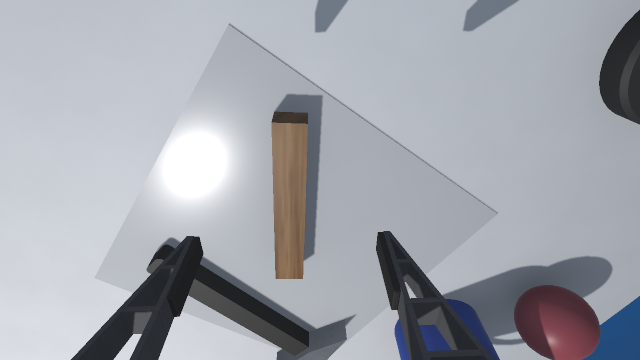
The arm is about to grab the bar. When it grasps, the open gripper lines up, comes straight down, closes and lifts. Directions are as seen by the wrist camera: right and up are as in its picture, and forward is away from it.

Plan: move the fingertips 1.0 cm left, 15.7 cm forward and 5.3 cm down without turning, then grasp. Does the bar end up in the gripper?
Yes

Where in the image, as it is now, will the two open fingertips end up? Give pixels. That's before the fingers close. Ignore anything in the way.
(251, 270) and (336, 268)
